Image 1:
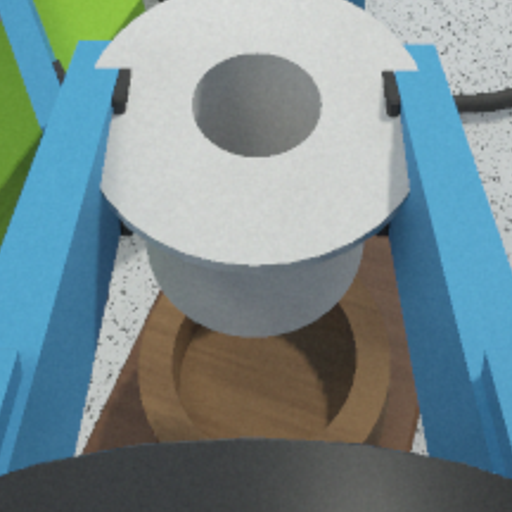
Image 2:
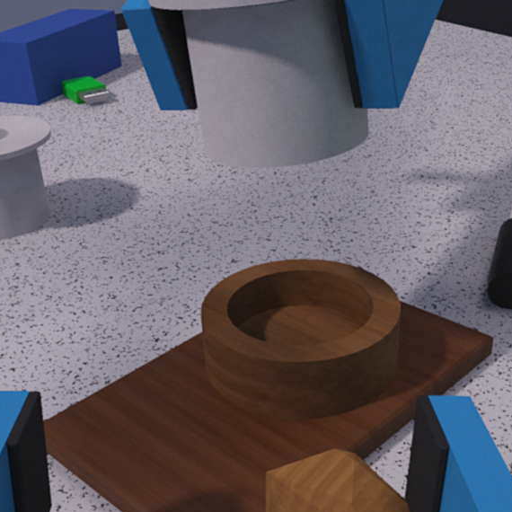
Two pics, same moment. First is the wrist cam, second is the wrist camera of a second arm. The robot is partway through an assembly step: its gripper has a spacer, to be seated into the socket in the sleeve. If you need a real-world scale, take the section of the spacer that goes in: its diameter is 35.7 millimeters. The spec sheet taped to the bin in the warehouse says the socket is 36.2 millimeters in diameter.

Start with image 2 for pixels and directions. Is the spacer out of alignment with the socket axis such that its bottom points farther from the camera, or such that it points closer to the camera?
closer
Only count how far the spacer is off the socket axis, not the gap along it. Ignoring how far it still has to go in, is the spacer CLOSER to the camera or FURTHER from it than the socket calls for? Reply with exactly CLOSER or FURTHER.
CLOSER
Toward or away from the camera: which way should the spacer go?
Away from the camera
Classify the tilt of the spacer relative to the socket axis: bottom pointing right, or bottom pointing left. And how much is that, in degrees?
4° right
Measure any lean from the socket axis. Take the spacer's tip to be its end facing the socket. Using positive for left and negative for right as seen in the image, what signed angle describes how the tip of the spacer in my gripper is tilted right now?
-4°
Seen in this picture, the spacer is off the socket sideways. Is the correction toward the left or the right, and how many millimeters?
Toward the right, 2 mm
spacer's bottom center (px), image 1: [255, 229]
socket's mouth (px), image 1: [264, 353]
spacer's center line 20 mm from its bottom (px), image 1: [256, 158]
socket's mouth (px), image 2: [299, 304]
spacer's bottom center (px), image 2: [286, 139]
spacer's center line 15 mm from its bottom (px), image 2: [278, 69]
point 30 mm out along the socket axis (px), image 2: [296, 191]
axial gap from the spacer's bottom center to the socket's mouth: 43 mm
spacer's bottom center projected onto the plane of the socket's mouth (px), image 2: [291, 307]
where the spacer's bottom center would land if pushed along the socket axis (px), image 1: [271, 344]
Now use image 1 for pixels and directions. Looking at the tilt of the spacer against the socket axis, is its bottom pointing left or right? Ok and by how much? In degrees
5° left
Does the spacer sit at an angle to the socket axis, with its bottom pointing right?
no
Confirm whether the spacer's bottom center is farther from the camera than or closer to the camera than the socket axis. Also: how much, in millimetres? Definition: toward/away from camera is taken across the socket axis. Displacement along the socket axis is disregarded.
2 mm farther
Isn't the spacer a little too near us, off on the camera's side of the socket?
No
